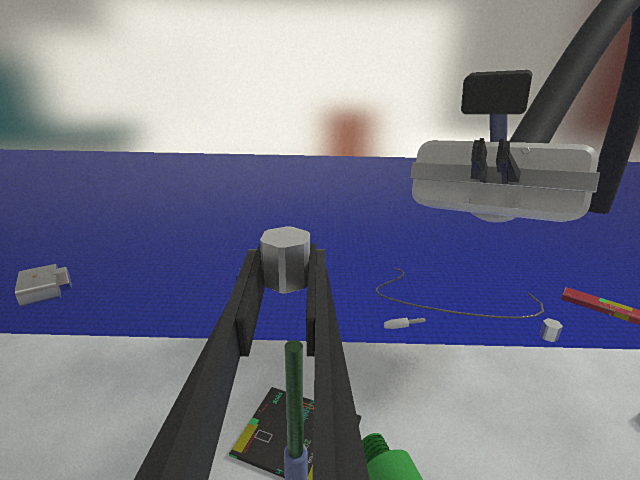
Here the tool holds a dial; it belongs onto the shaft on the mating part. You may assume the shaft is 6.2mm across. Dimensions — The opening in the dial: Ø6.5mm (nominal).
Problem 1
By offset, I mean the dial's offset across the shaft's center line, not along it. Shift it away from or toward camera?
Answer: Away
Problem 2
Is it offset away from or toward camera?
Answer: Toward
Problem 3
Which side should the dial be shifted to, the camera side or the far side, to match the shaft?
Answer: The far side, 1 mm.
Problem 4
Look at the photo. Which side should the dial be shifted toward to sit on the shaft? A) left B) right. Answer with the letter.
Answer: B
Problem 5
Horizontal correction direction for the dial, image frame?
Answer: right
